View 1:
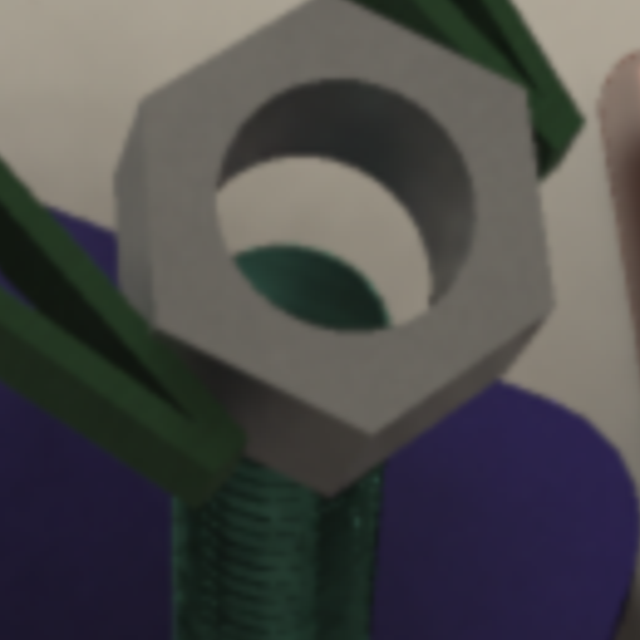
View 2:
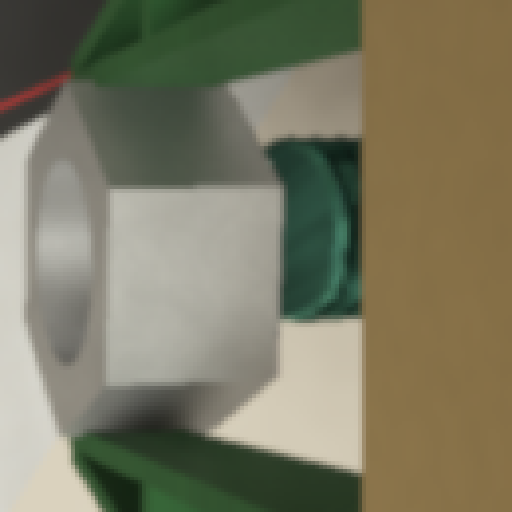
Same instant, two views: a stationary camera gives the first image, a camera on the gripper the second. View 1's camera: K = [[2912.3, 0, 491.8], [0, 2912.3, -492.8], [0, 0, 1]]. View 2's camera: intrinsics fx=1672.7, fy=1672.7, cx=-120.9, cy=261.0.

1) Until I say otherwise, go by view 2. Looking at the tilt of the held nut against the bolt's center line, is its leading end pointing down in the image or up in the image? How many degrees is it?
Down, 0.9 deg

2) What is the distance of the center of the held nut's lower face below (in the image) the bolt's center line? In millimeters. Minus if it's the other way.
2.1

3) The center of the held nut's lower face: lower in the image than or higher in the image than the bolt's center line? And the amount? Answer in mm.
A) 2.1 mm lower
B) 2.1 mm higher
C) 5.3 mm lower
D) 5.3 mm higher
A

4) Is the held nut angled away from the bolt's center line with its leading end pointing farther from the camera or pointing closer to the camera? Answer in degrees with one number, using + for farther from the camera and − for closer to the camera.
-14.0
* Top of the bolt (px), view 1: (283, 339)
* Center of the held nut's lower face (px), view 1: (308, 276)
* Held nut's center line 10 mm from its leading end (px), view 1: (336, 222)
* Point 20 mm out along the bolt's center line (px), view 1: (288, 180)
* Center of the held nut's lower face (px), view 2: (222, 258)
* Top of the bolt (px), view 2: (279, 230)
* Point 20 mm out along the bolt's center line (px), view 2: (71, 237)
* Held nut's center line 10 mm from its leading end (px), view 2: (105, 261)
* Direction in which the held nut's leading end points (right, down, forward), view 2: [0.99, -0.02, 0.15]
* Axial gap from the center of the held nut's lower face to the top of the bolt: 5.8 mm
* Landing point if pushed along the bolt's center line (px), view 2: (279, 256)
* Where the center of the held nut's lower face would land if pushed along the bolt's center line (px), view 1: (306, 320)

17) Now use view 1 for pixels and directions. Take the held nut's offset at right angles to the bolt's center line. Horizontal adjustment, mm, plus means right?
-1.5 mm
